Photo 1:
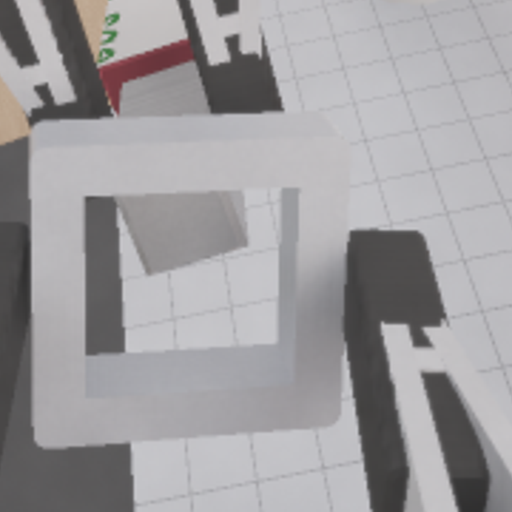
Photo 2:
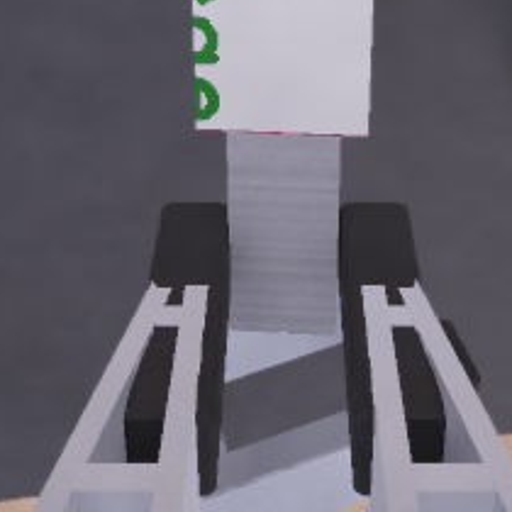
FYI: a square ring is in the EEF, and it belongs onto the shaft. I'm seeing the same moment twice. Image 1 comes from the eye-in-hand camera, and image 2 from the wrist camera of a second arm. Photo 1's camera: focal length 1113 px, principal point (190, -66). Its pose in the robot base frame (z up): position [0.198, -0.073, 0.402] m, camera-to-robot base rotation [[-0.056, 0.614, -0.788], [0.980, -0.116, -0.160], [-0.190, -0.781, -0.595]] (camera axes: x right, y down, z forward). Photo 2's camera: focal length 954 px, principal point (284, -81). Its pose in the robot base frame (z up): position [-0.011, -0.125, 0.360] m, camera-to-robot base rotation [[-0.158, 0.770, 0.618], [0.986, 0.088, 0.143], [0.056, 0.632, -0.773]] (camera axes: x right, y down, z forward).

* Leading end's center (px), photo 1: (181, 257)
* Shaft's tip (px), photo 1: (180, 221)
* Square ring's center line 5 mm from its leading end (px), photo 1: (187, 277)
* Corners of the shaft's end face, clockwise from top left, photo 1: (120, 196), (209, 168), (239, 246), (152, 272)
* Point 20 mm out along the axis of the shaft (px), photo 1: (180, 321)
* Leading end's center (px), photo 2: (289, 364)
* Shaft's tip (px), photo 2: (286, 302)
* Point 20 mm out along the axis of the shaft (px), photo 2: (285, 413)
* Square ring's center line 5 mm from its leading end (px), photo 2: (294, 394)
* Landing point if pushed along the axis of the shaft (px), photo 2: (289, 308)
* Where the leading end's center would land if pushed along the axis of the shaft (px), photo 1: (181, 212)

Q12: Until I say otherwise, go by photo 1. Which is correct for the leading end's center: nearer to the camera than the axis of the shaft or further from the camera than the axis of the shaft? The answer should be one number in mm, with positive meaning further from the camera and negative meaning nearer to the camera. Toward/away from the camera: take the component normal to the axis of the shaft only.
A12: -1

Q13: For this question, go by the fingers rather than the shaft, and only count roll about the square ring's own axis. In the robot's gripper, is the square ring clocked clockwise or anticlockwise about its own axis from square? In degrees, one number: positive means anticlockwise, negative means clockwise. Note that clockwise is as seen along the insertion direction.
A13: 0

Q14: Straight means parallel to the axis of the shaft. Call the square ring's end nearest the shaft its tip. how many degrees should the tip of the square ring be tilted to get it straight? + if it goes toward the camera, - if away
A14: +8°

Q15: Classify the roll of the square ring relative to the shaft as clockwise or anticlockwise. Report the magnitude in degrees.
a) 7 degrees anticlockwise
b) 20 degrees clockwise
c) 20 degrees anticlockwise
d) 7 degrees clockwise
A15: b

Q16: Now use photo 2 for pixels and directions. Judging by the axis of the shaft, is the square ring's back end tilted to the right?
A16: Yes

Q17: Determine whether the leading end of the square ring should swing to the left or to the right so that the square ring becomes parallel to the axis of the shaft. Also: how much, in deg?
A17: 9 degrees right
